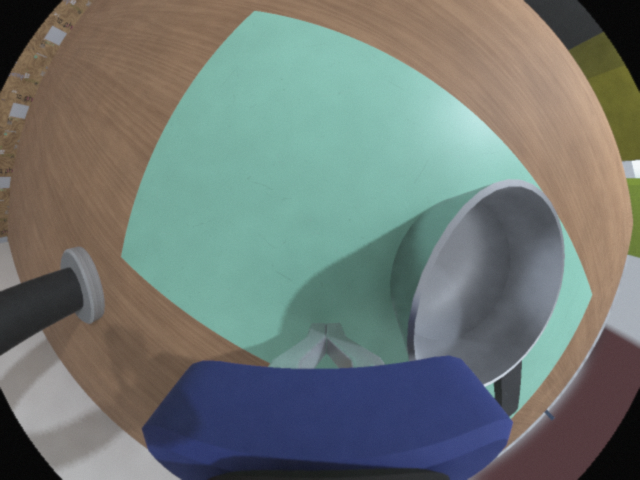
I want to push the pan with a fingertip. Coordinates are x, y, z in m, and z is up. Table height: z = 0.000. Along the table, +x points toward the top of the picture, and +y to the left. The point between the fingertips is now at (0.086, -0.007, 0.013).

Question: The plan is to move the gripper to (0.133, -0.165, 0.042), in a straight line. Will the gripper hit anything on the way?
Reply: Yes
